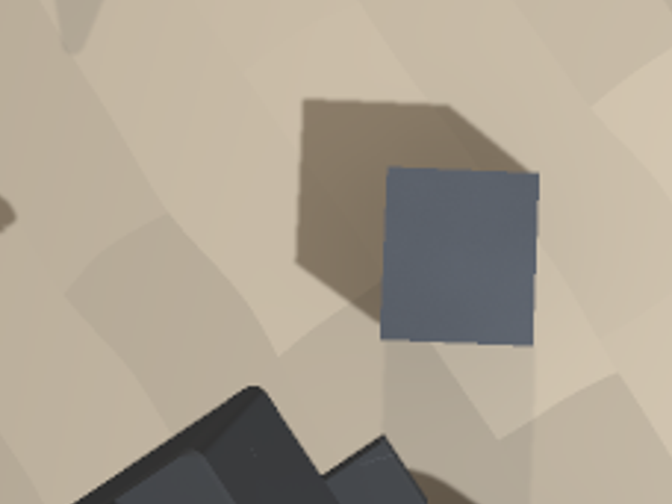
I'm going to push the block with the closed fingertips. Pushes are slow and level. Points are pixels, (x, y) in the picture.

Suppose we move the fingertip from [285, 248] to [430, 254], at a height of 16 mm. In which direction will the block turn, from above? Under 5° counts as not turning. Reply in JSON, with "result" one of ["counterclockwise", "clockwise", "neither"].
{"result": "neither"}
